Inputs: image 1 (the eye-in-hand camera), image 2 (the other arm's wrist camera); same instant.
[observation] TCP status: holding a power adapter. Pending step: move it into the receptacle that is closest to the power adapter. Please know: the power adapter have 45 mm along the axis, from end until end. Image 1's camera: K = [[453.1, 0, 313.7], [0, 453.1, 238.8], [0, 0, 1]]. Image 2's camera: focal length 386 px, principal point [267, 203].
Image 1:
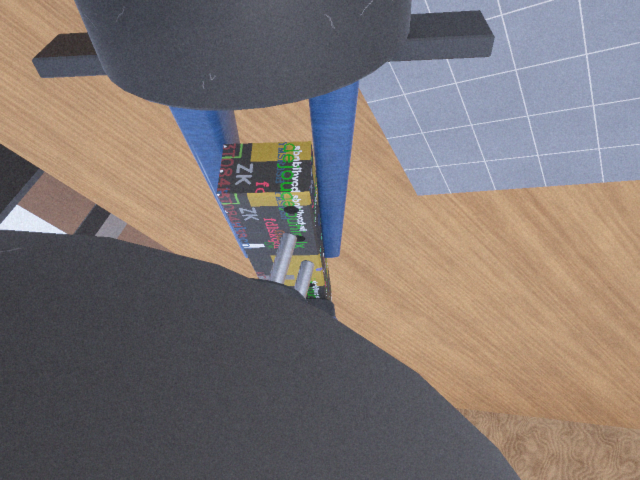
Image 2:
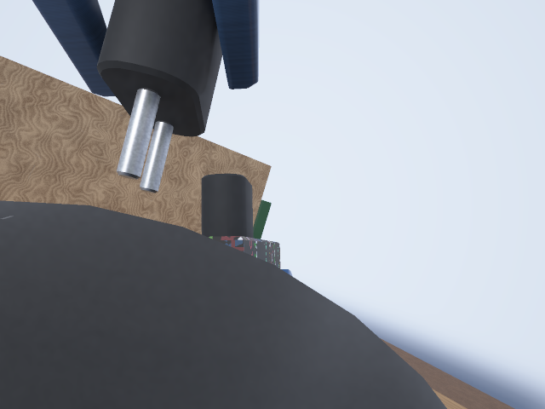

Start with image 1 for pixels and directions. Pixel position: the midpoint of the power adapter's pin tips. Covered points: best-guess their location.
[299, 249]

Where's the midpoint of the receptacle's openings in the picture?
[295, 225]

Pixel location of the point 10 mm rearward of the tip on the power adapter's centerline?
[290, 280]

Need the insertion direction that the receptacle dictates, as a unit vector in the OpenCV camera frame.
[0.03, -0.89, 0.46]

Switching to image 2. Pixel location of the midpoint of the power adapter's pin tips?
[139, 185]

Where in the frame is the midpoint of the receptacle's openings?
[160, 240]

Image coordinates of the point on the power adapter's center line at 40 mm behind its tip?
[182, 13]

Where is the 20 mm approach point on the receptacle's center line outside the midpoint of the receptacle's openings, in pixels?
[160, 151]

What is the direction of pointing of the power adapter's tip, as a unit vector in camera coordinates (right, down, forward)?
[-0.20, 0.97, -0.13]

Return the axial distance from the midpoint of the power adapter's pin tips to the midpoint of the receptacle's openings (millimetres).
11.6 mm

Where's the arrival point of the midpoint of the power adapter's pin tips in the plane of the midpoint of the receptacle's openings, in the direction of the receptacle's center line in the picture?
[138, 240]

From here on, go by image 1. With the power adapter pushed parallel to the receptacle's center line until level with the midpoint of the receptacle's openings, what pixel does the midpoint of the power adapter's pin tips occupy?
[301, 216]

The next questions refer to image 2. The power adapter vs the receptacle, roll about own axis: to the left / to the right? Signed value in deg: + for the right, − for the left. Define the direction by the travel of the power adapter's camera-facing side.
11

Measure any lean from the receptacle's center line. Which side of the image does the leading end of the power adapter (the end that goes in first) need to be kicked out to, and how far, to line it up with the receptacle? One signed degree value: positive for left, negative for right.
-13°

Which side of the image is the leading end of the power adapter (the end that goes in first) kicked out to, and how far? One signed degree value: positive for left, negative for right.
13°

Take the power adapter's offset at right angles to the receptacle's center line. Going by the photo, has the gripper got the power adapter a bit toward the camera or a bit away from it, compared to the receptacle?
A bit toward the camera, 4.2 mm.

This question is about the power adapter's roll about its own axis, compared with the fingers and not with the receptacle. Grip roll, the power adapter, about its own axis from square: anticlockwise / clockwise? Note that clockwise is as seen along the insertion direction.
anticlockwise

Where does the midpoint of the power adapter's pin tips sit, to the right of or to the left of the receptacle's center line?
left
